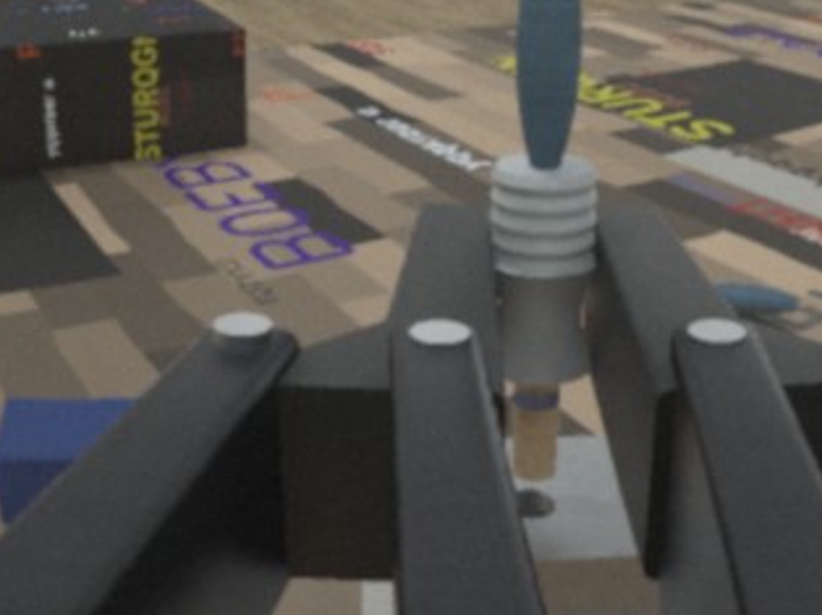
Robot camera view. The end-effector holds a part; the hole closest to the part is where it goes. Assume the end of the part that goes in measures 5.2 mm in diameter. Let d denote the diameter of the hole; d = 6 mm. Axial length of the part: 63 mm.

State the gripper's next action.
Swing the part's tail end 4° to the near side, pivoting on its tip. Move the part 1 mm to the far side. Then guide it straight in.

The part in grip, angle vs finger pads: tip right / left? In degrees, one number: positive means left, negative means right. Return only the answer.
0
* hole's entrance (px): (530, 503)
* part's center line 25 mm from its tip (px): (541, 274)
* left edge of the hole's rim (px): (505, 501)
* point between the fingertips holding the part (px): (536, 277)
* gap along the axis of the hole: 6 mm
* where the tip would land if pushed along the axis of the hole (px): (531, 510)
